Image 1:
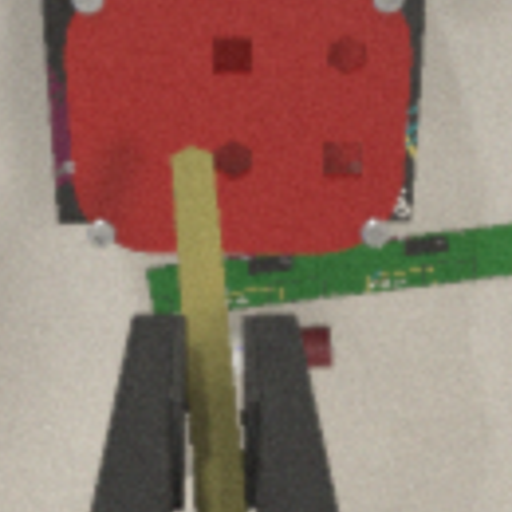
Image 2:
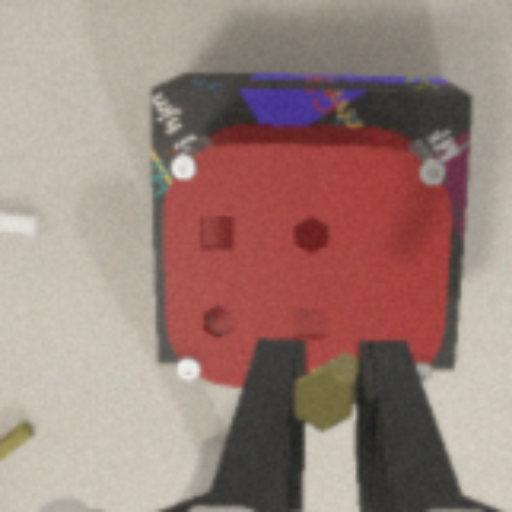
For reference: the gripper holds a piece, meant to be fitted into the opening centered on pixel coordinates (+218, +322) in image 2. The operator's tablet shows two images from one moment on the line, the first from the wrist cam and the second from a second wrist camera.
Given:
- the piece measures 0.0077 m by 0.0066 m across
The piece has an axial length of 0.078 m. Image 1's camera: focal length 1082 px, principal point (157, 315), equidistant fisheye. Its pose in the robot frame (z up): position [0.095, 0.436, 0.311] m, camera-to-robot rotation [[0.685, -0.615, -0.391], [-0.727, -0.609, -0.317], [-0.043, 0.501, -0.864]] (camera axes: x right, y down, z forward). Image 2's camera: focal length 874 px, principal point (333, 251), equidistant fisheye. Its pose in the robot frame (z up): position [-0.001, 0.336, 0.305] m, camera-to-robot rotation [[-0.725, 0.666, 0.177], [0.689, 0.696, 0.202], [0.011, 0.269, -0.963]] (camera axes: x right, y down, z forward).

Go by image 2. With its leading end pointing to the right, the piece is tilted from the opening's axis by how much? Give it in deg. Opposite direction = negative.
+6

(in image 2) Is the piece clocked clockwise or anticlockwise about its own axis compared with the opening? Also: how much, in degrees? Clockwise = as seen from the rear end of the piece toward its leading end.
0°

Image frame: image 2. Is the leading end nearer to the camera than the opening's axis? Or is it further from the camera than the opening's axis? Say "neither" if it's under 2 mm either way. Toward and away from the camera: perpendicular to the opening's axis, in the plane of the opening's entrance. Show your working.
Image 2: leading end at (345, 370), opening at (218, 322)
Image 1: leading end at (191, 161), opening at (346, 55)
Let g be the gap along the axis, d the offset away from image 2's camera, and s the offset to the right in image 2
s ≈ 29.9 mm
In image 2 it looks 1.3 mm out along the axis: 0.36 g + 0.92 d - 0.17 s = 1.3
In image 1 it looks 6.5 mm out along the axis: 0.31 g - 0.82 d - 0.49 s = 6.5
Solving: g = 42.5 mm, d = -9.7 mm
Final answer: nearer

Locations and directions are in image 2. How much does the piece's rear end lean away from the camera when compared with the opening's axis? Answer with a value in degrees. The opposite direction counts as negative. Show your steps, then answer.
If it were straight, the piece would be seen about 23° from end-on
It's seen about 3° from end-on
Its rear end leans 23 - 3 = 20° nearer to the camera, so its leading end points further from the camera
Final answer: -20
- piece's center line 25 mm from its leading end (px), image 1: (201, 273)
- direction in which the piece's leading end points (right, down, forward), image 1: [-0.04, -0.78, 0.63]
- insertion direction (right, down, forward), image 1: [0.04, -0.50, 0.86]
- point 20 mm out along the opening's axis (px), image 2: (208, 351)
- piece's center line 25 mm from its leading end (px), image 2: (340, 376)
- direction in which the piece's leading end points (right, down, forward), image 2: [0.05, 0.09, 0.99]
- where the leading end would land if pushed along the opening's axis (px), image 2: (341, 302)
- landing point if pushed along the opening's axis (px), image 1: (194, 84)

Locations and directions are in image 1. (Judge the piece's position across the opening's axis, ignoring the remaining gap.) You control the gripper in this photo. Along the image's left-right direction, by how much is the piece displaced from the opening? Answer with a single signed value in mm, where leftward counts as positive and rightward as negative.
+31.5 mm

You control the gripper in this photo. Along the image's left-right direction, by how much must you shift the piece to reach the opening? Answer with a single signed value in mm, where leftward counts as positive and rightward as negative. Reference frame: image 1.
-31.5 mm
